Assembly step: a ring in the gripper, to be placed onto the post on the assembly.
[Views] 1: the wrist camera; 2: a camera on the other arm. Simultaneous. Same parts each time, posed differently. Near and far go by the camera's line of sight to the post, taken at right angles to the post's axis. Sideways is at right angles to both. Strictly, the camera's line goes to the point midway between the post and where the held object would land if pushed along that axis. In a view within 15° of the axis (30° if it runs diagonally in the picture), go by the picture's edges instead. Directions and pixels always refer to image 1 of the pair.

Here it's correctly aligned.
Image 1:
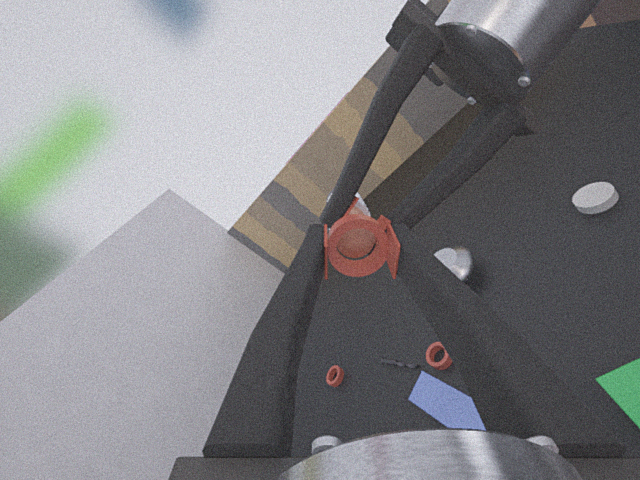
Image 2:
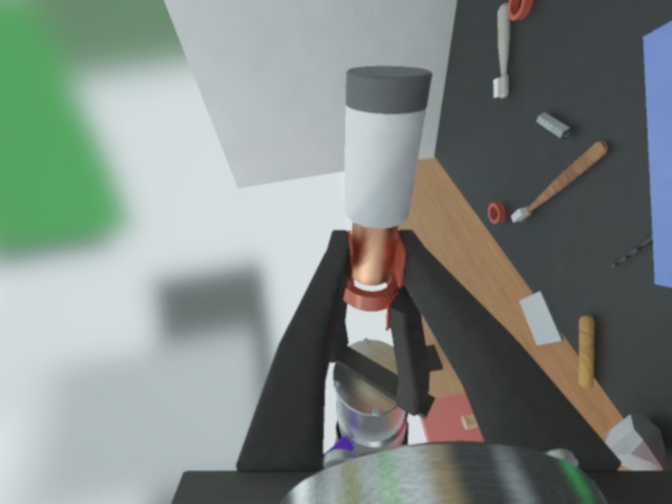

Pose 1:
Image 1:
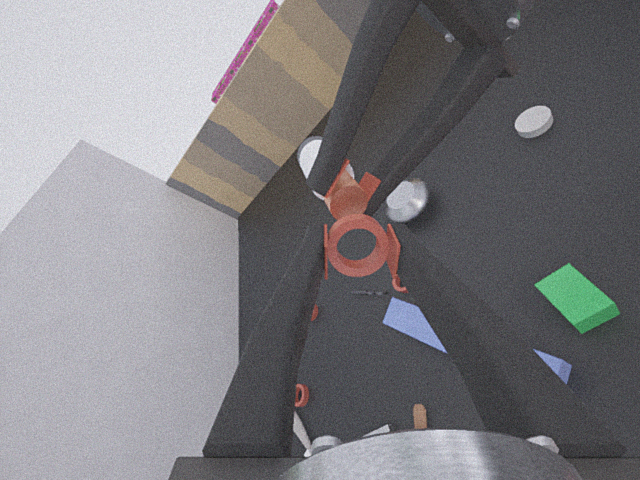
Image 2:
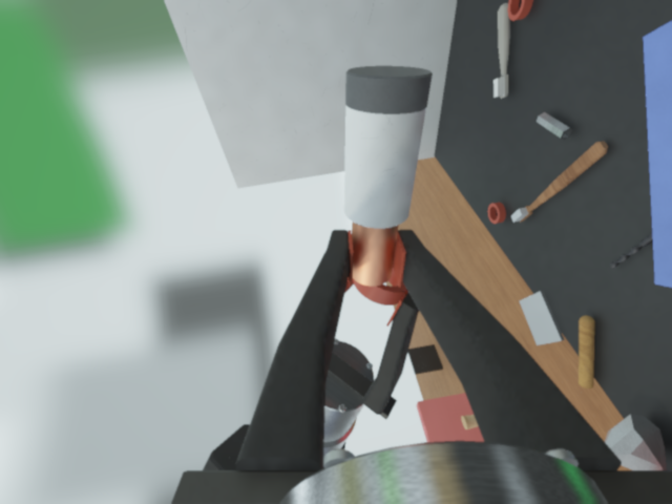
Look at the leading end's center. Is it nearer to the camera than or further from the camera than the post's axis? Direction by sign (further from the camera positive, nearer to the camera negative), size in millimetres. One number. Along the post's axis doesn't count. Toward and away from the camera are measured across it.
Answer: 14.4
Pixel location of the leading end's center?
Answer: [355, 241]
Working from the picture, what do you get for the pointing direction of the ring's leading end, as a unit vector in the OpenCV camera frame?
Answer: [0.01, -0.34, 0.94]

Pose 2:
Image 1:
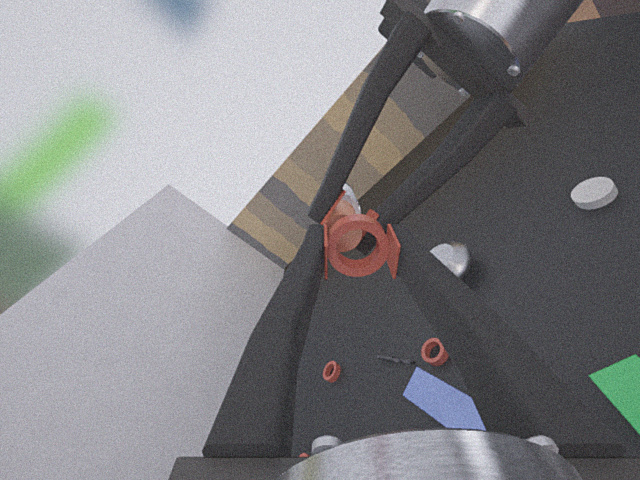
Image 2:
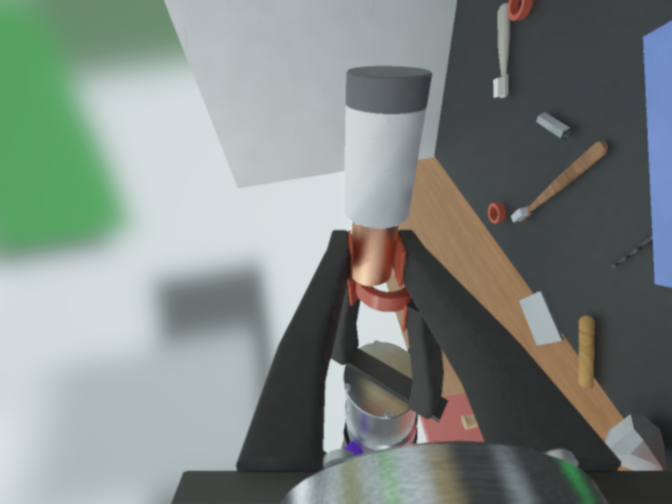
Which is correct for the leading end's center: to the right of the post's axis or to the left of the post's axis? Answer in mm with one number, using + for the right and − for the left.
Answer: 6.2
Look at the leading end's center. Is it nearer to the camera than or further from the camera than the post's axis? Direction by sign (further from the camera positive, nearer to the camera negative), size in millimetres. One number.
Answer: 5.5
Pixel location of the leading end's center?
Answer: [356, 241]
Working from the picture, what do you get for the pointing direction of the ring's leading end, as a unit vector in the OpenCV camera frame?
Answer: [0.04, -0.39, 0.92]

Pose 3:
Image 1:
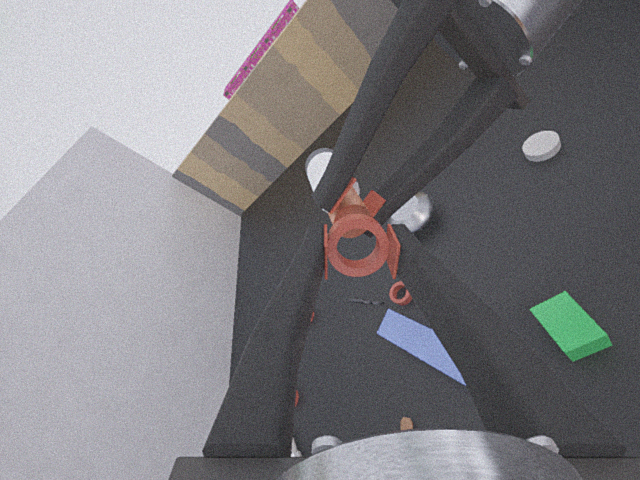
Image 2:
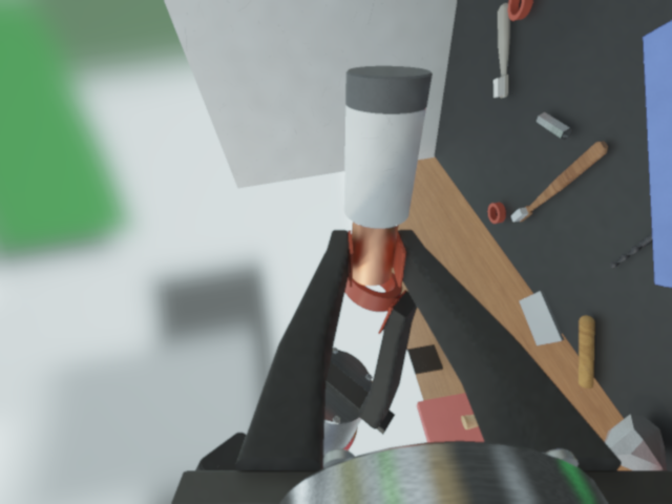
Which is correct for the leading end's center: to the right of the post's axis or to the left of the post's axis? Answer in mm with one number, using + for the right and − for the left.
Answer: -3.2
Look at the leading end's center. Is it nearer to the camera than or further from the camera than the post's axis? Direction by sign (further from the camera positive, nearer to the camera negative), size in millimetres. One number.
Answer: 6.0
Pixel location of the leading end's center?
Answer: [355, 241]
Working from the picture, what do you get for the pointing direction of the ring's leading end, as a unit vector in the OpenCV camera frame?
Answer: [0.01, -0.34, 0.94]

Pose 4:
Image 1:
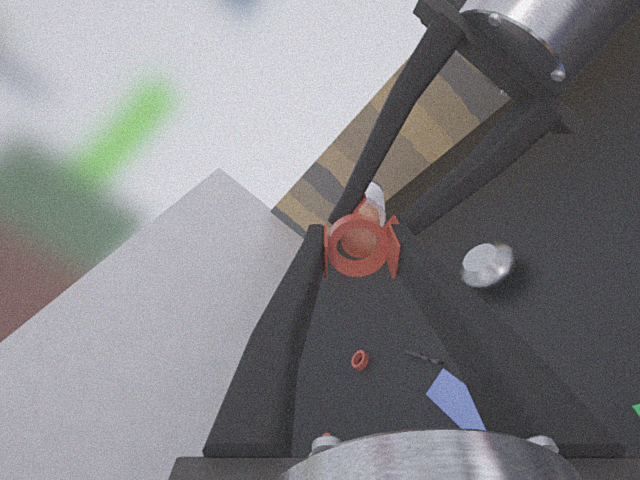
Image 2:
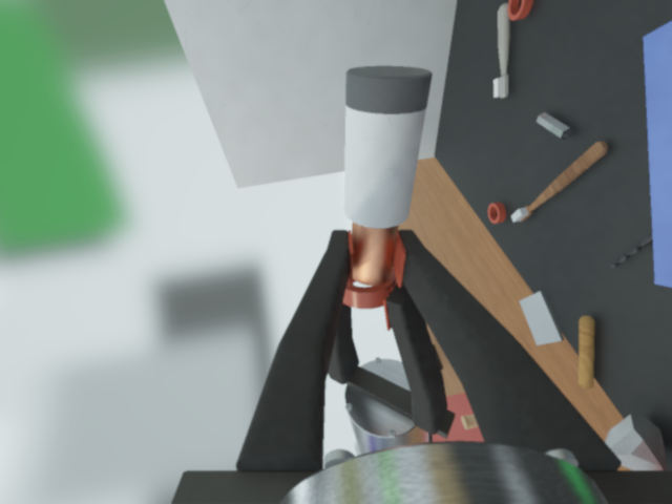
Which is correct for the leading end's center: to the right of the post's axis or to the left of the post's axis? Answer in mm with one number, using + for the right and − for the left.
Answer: -2.3
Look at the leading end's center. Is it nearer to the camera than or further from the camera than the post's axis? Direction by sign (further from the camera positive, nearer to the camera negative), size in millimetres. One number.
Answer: -0.2
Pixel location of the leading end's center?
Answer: [355, 241]
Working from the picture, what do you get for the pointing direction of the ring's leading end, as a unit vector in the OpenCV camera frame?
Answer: [0.01, -0.34, 0.94]
